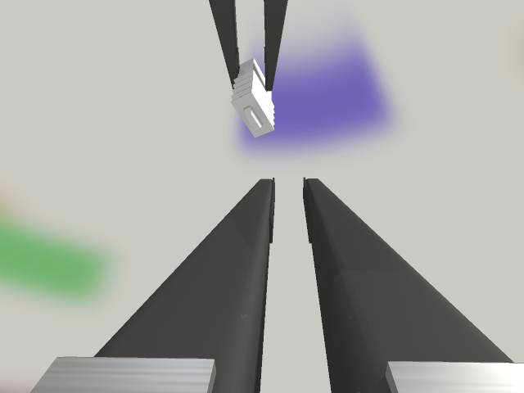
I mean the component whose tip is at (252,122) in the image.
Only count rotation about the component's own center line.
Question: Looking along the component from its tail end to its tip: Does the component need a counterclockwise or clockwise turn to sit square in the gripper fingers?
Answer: counterclockwise
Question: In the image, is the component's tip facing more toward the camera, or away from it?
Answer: toward
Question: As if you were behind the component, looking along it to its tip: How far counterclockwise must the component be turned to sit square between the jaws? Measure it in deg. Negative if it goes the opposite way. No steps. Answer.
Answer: 25
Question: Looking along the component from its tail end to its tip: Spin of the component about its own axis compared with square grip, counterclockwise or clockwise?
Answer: clockwise
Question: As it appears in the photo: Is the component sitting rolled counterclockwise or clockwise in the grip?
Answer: counterclockwise
